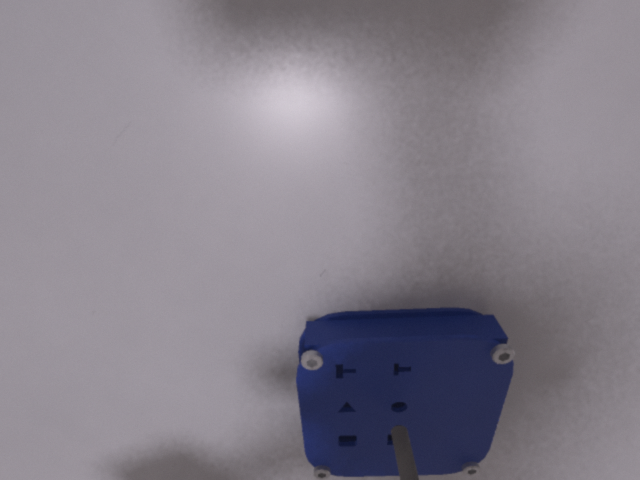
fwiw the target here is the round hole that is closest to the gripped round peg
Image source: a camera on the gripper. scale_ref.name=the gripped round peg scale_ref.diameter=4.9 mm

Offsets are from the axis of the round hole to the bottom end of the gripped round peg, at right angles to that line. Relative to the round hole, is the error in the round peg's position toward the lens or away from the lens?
Away from the lens

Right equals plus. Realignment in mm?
1 mm

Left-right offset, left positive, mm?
1 mm

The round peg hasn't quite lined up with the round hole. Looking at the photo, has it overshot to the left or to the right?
It has overshot to the left.
